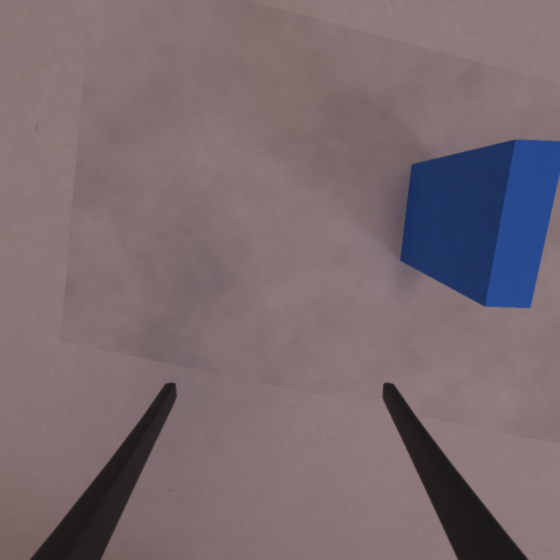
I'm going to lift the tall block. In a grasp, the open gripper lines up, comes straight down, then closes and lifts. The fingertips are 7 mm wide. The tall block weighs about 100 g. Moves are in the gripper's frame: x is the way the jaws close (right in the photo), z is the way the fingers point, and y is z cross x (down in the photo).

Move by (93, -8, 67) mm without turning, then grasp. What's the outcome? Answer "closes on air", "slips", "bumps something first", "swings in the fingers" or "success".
closes on air

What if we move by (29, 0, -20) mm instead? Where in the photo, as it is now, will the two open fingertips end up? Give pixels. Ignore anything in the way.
(265, 433) and (517, 434)

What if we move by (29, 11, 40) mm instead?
(272, 362) and (421, 362)

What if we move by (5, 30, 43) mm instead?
(219, 398) and (361, 398)

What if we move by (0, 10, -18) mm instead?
(159, 462) and (399, 462)

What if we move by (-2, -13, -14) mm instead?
(149, 373) and (394, 373)

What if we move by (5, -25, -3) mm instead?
(185, 316) and (409, 316)

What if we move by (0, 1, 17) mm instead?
(189, 367) and (367, 367)

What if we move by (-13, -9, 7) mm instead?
(139, 353) and (336, 353)
